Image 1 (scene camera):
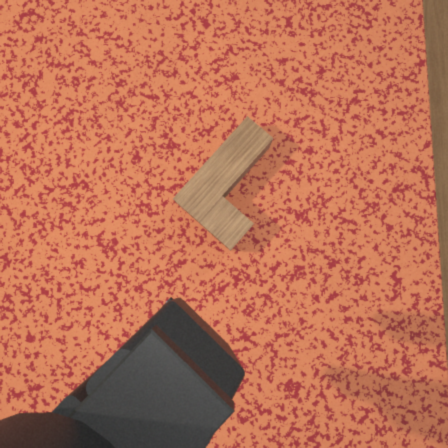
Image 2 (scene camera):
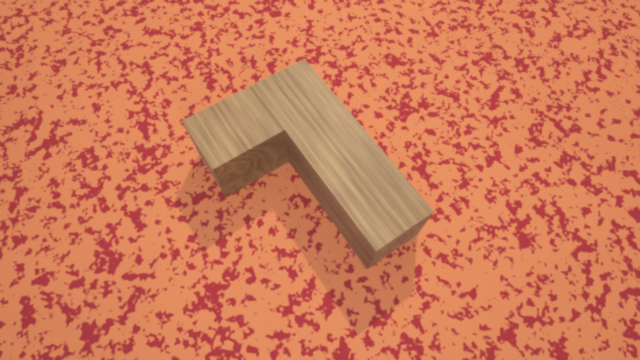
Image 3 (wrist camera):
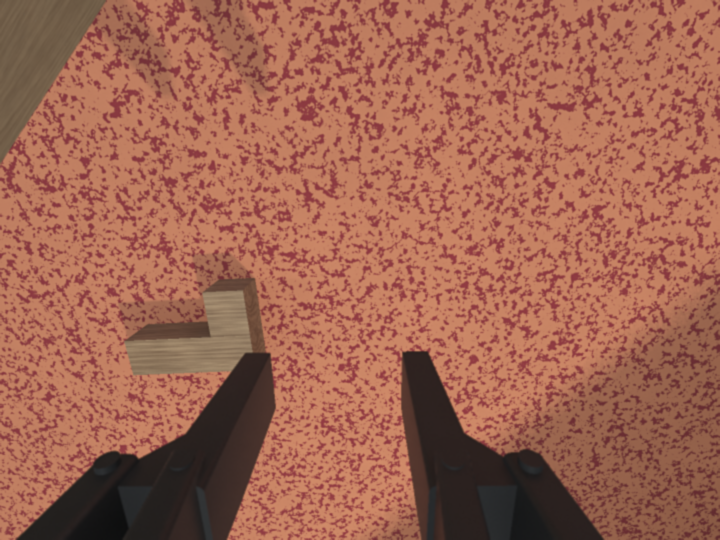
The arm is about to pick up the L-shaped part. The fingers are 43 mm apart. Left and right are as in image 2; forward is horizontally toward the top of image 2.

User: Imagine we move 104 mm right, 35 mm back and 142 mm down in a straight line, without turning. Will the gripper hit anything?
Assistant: Yes
